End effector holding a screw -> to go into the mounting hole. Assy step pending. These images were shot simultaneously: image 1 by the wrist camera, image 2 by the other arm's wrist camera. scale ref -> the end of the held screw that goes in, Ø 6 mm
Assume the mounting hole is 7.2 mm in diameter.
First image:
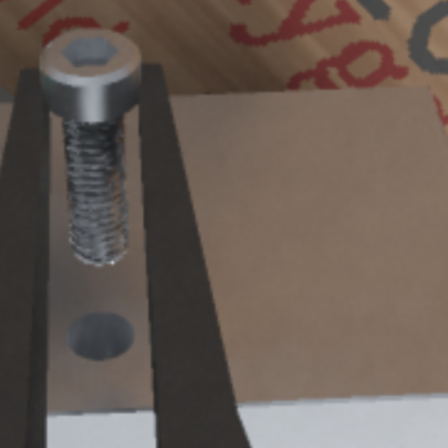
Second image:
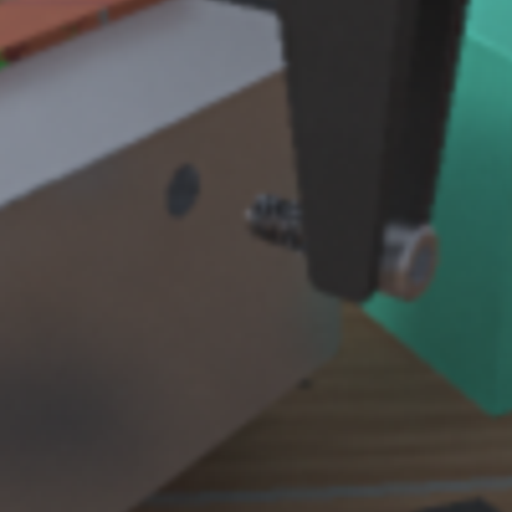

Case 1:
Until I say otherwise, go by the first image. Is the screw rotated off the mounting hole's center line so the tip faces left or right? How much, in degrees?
0°
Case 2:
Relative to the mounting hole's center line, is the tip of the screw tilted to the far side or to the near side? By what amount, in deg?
0°
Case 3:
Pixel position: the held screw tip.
(100, 246)
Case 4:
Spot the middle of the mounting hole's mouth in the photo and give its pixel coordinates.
(100, 335)
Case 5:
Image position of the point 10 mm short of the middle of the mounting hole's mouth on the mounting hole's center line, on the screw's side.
(96, 264)
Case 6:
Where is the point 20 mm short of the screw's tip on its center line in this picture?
(91, 81)
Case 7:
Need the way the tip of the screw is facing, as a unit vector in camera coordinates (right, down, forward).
[0.02, 0.82, 0.57]
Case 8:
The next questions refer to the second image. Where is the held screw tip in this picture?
(260, 215)
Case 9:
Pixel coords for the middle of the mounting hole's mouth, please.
(183, 191)
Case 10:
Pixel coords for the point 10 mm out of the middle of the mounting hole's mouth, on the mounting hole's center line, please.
(245, 211)
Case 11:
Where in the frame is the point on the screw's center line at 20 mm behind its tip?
(398, 257)
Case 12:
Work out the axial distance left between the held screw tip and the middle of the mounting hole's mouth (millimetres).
12.6 mm
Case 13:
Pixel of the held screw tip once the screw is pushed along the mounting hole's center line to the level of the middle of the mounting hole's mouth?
(180, 190)
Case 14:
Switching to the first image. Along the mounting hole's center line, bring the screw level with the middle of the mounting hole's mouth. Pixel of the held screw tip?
(105, 337)
